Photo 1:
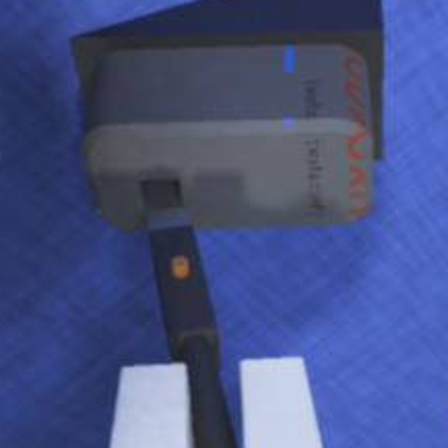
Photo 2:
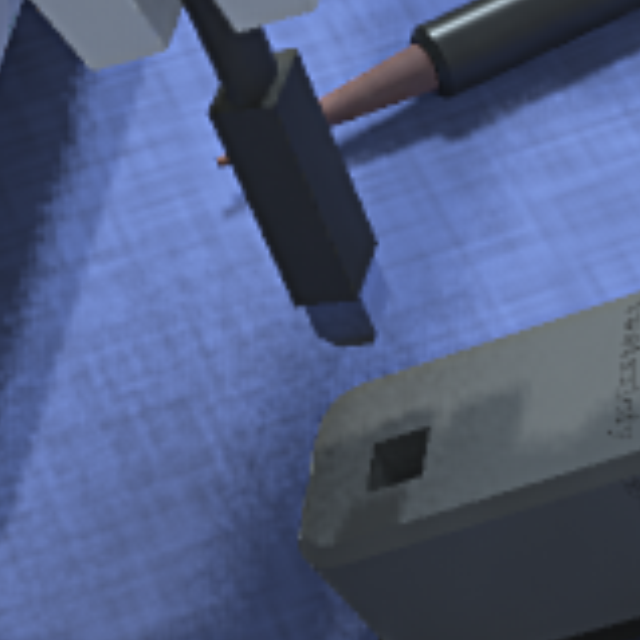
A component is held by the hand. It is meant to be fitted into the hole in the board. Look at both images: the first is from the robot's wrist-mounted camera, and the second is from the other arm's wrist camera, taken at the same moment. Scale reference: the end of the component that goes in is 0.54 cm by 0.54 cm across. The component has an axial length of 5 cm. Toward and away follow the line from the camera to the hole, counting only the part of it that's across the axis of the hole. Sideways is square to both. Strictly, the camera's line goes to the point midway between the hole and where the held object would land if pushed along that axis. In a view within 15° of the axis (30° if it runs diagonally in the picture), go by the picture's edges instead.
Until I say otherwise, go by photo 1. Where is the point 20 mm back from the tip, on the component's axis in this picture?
(187, 315)
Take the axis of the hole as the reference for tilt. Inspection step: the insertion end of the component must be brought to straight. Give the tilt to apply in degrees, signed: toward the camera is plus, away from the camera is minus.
9°
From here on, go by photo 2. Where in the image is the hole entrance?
(398, 459)
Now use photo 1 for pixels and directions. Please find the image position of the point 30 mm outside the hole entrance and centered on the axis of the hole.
(144, 353)
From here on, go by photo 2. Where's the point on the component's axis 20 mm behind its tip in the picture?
(282, 149)
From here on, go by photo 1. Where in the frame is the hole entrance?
(161, 193)
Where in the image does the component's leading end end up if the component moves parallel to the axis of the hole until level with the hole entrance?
(172, 167)
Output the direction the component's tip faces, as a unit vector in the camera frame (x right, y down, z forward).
[-0.25, -0.68, 0.69]
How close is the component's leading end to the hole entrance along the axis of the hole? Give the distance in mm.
10.6 mm
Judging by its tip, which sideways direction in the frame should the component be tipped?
Right
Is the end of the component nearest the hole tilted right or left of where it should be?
left
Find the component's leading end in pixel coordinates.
(166, 219)
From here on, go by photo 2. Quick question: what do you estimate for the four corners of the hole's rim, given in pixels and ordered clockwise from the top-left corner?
(373, 443), (430, 425), (422, 476), (365, 494)
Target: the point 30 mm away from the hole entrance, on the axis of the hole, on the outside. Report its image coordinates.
(200, 237)
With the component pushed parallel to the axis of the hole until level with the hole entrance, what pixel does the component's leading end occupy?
(426, 408)
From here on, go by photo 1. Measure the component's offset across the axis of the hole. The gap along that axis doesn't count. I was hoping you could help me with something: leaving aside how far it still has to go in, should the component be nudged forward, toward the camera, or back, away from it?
back
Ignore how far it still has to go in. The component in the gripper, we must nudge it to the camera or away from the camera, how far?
Away from the camera, 5.6 mm.
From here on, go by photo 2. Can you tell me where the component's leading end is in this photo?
(362, 333)
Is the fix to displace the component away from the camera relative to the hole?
No
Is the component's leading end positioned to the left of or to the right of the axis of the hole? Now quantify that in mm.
4.8 mm right
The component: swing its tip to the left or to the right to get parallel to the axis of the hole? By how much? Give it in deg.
14 degrees right
